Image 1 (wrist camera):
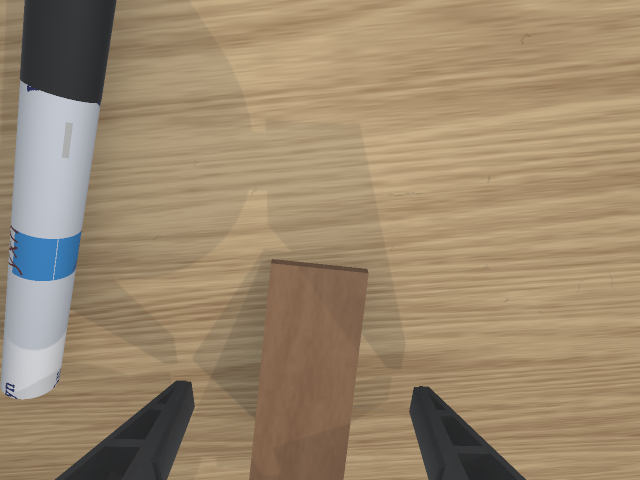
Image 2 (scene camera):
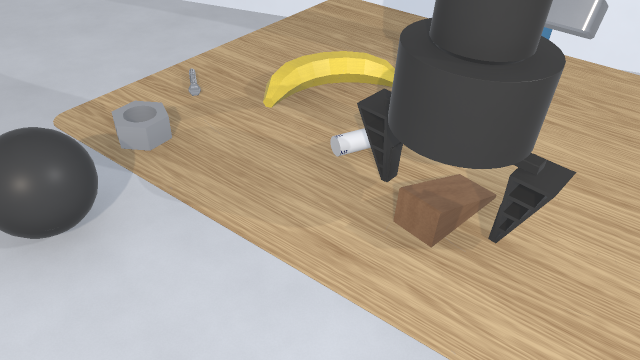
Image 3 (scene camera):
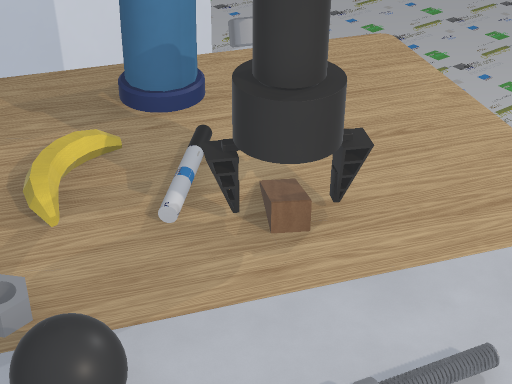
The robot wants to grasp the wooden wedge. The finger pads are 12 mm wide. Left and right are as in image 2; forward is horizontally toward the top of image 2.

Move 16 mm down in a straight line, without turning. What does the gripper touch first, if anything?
The table
